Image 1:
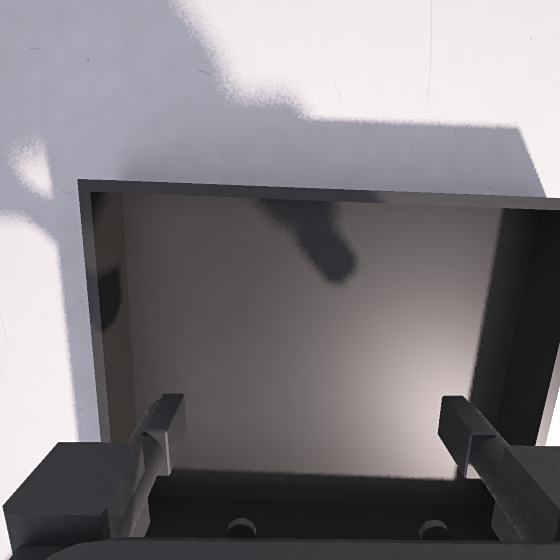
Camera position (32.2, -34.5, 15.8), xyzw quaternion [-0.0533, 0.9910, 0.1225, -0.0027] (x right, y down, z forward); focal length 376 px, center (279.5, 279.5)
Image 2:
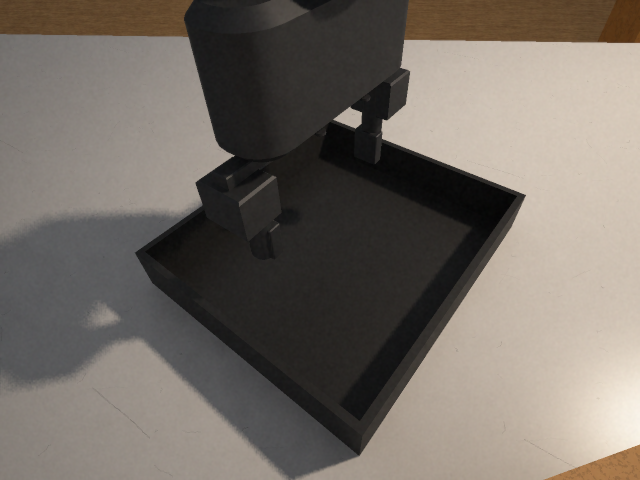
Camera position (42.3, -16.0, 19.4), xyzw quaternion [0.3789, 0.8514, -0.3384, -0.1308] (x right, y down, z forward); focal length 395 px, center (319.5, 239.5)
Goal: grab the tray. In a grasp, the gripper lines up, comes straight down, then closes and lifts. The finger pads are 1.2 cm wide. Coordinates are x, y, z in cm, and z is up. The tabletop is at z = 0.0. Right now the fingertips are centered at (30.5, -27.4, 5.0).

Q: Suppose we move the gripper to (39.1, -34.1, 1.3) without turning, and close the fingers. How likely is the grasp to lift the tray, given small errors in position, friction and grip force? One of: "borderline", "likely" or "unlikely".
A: unlikely
